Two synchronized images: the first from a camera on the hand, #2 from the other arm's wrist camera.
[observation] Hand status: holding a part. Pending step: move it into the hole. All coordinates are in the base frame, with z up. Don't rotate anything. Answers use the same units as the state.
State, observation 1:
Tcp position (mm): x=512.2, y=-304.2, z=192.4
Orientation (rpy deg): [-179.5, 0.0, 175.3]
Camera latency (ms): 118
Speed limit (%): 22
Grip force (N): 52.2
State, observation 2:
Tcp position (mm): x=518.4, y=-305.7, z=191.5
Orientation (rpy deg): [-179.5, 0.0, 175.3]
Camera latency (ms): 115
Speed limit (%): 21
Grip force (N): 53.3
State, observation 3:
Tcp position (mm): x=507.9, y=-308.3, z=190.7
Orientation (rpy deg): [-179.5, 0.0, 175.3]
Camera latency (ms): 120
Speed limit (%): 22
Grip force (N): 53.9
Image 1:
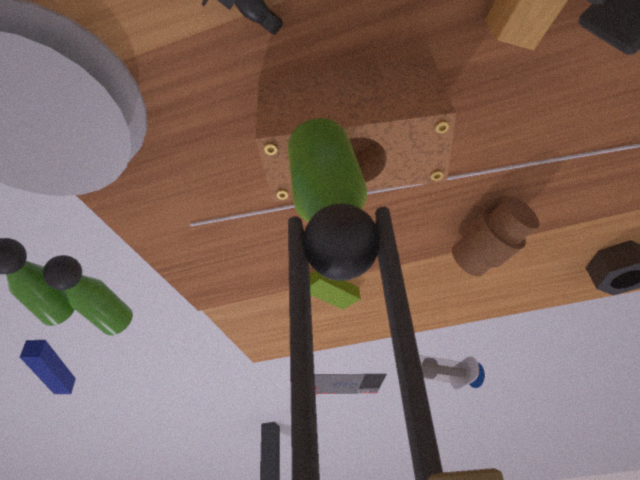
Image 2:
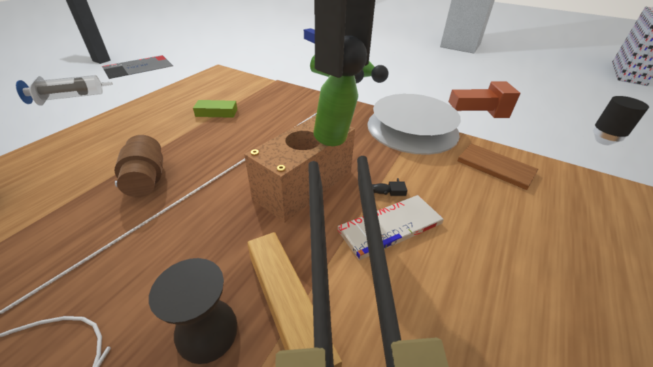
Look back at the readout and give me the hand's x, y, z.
x=507.9, y=-308.3, z=190.7
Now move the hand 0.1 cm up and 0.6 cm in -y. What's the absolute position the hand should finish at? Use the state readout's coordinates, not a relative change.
x=507.9, y=-314.3, z=191.7
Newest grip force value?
53.9 N
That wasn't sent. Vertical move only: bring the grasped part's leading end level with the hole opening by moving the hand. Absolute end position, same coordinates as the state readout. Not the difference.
x=507.9, y=-308.3, z=186.5
